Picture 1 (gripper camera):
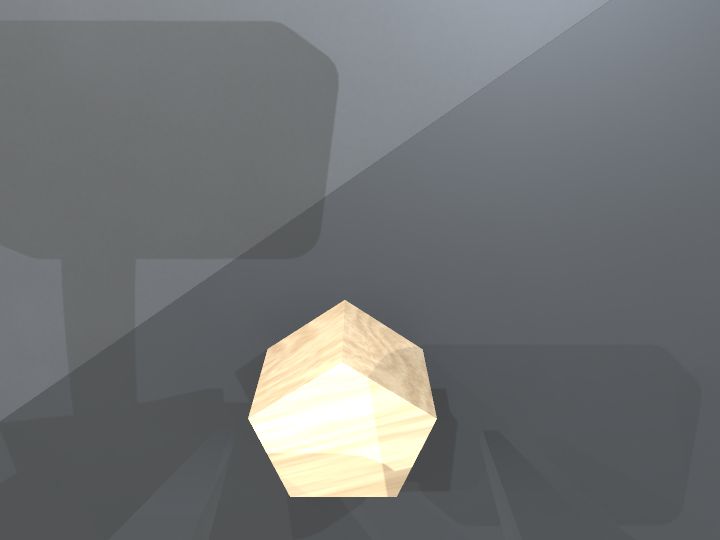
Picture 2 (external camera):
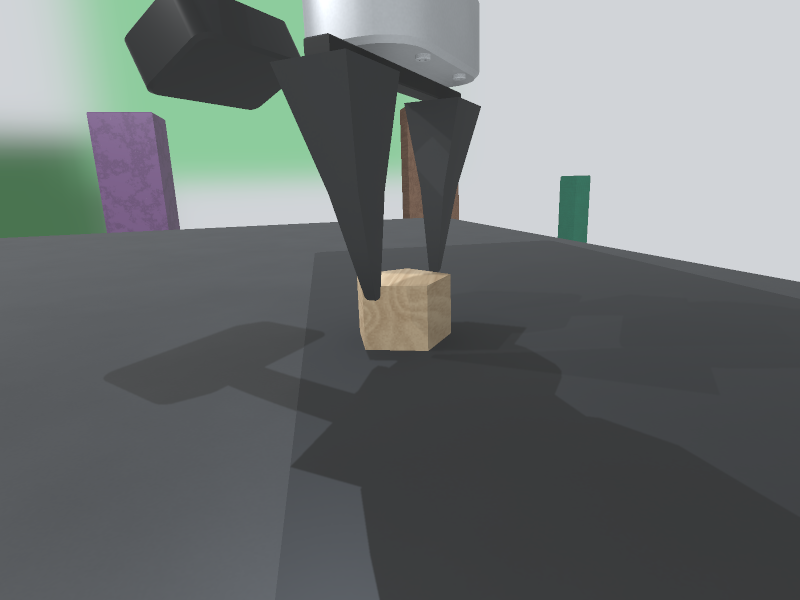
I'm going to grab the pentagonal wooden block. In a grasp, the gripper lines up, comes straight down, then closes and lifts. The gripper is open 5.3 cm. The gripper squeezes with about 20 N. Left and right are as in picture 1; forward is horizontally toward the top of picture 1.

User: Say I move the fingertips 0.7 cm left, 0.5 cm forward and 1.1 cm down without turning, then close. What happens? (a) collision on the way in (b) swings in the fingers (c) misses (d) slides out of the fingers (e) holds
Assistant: e
